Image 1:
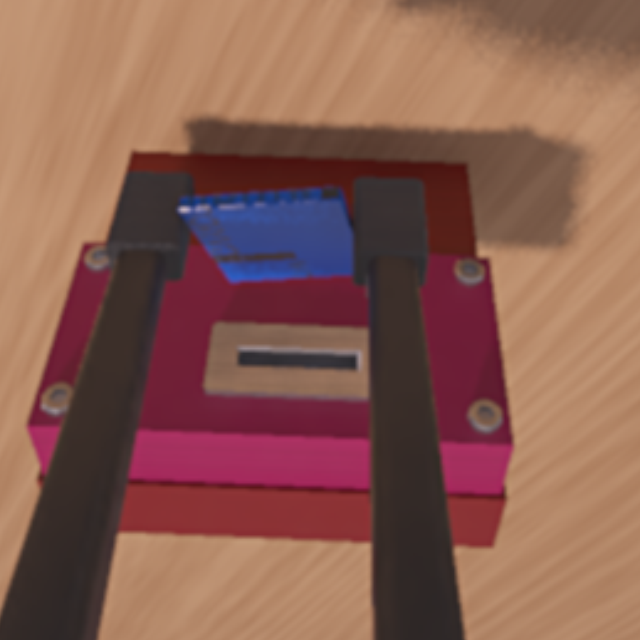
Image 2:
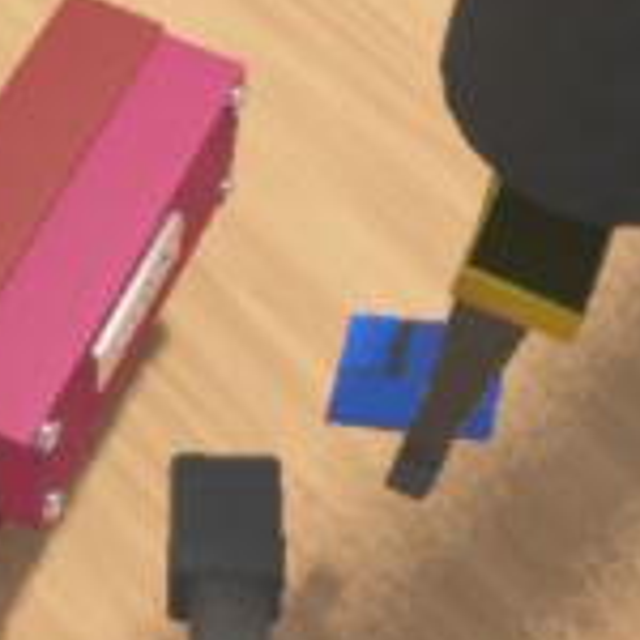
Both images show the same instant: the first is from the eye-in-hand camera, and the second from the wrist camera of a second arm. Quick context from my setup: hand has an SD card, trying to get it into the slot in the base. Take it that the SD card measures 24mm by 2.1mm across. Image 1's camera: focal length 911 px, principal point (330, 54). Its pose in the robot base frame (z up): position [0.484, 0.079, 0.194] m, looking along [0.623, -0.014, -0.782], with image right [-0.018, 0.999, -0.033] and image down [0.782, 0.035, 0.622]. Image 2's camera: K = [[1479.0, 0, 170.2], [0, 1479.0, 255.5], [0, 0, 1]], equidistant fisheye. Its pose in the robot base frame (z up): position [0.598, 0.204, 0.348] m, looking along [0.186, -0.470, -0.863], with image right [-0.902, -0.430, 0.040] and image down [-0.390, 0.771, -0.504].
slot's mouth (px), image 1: (297, 358)
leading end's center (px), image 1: (298, 272)
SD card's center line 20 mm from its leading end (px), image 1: (274, 229)
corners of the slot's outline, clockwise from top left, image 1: (238, 348), (358, 352), (358, 369), (236, 364)
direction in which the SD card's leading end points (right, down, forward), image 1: [0.15, 0.53, 0.83]
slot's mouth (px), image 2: (140, 302)
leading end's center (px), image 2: (339, 367)
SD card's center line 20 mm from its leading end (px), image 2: (439, 377)
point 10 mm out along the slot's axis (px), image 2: (184, 322)
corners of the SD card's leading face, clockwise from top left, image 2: (351, 312), (353, 318), (325, 423), (323, 418)
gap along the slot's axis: 43.0 mm
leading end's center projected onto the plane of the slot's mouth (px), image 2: (139, 280)
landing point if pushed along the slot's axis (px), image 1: (299, 406)
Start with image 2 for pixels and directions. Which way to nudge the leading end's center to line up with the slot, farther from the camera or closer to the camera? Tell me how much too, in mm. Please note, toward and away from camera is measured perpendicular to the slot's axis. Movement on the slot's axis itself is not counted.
10.1 mm farther
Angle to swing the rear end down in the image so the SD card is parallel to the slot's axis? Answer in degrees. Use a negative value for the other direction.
17
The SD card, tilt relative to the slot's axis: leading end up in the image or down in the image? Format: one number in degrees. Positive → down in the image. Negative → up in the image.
17
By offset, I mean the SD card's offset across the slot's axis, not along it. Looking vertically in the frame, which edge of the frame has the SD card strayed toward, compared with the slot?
The top edge
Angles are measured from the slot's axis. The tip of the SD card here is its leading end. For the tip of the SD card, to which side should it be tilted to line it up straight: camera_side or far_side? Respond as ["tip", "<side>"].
["tip", "camera_side"]
